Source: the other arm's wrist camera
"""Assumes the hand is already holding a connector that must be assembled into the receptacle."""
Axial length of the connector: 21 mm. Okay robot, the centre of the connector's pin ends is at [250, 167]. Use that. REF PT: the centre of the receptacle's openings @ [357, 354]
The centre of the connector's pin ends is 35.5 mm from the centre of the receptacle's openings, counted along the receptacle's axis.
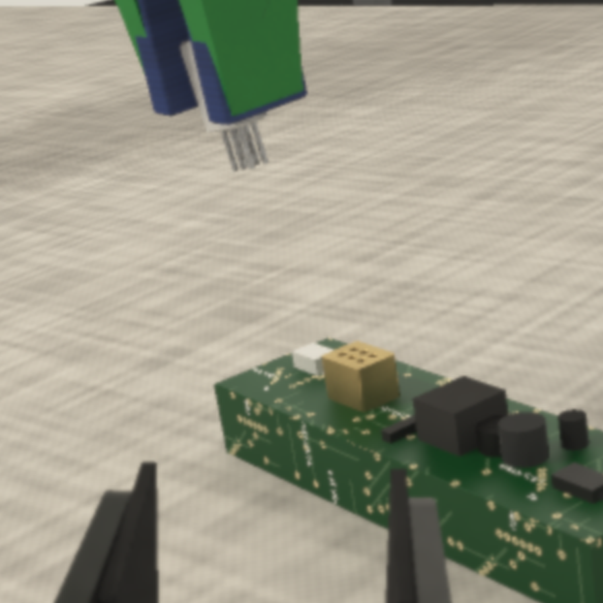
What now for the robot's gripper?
Swing the connector's tail end 8 degrees right and 9 degrees toward the camera, pivoting on its bottom. Move the connector 12.0 mm right and 5.0 mm away from the camera. Then push it straight in.

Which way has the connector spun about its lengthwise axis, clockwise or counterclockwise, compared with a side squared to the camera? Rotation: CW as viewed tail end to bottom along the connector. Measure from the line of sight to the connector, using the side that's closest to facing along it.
Counterclockwise

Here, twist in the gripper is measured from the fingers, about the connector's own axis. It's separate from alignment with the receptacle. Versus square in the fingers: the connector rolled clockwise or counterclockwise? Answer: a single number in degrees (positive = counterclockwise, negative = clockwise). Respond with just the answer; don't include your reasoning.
0
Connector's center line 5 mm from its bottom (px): [241, 136]
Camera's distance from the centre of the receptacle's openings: 25.4 cm
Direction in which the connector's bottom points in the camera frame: [0.28, 0.94, 0.21]
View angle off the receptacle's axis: 69 degrees
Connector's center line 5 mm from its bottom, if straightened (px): [245, 135]
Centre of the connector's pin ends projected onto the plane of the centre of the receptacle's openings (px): [287, 377]
